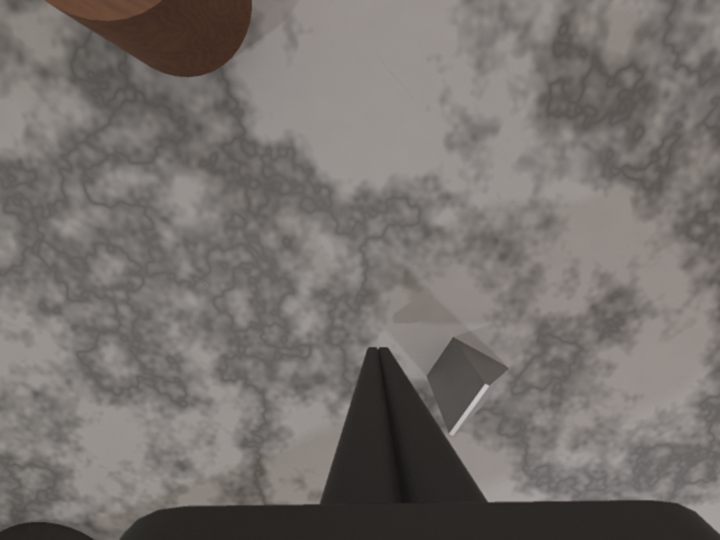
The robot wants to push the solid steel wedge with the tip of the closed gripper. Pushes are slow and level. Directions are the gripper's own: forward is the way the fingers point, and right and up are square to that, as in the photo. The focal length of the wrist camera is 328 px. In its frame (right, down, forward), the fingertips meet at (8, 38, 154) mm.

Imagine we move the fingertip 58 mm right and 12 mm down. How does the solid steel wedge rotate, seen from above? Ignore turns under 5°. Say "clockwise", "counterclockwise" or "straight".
clockwise
